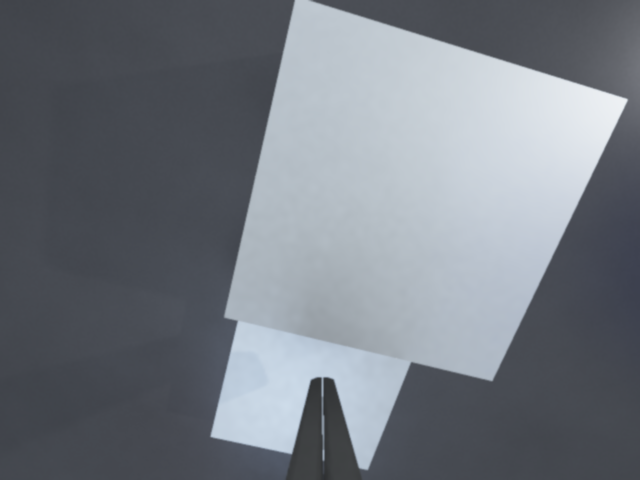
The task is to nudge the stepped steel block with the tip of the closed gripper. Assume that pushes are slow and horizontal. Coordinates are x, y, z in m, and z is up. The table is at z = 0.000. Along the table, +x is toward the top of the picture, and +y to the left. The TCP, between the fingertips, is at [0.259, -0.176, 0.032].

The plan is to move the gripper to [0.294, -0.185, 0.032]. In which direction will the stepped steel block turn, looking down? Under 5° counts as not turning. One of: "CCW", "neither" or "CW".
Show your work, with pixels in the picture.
The push goes from [322, 390] to [361, 268].
In the picture, it goes mostly up.
The center of mass is at [361, 244]. Projected to the push's height, it's at [365, 257].
The push's line passes through the center of mass.
Pushing up, through the center of mass, slides it with almost no turn.
Answer: neither
